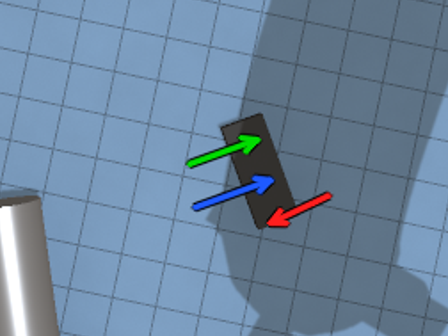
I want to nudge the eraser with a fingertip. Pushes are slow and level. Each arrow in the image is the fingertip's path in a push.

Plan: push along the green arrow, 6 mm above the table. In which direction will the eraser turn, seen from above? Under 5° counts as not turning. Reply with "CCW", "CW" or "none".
CW
